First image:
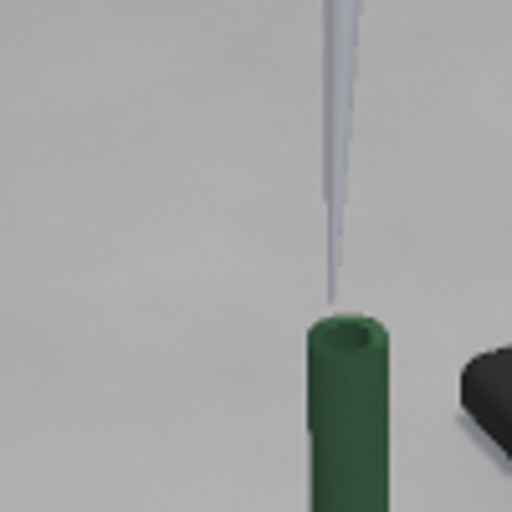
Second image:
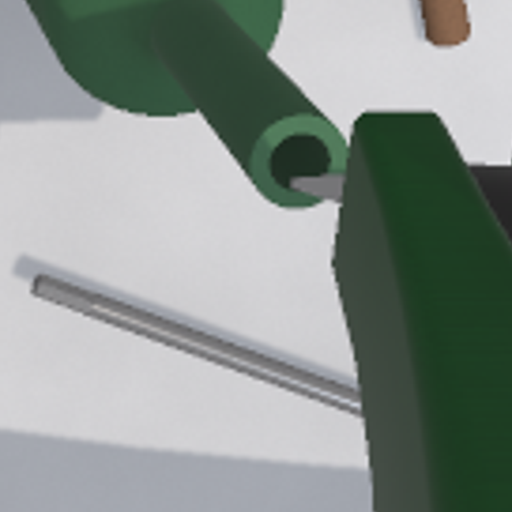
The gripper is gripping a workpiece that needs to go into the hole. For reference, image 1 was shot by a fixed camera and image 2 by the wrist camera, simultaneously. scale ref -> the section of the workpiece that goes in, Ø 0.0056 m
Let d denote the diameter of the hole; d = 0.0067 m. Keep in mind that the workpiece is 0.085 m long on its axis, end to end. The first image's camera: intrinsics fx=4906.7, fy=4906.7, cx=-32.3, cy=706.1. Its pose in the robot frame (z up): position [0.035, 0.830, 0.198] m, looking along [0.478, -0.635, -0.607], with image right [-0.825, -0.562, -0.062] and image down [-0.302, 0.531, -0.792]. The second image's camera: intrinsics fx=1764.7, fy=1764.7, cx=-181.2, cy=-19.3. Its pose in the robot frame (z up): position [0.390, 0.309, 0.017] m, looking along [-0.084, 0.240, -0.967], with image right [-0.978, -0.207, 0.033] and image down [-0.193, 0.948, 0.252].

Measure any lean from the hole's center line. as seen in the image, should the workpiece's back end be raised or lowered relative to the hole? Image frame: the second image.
it should be lowered.
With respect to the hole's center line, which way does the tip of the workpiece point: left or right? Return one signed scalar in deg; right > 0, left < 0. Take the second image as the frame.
4
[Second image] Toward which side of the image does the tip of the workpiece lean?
Right
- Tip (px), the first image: (331, 304)
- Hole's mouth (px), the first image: (347, 336)
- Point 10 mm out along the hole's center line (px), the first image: (345, 272)
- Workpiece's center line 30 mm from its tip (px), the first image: (339, 79)
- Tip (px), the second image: (296, 183)
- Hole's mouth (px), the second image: (299, 162)
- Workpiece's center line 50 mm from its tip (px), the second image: (450, 202)
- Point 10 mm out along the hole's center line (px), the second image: (328, 196)
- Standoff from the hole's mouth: 5.1 mm
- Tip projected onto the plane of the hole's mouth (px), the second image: (282, 166)
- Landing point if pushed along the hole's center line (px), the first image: (332, 336)
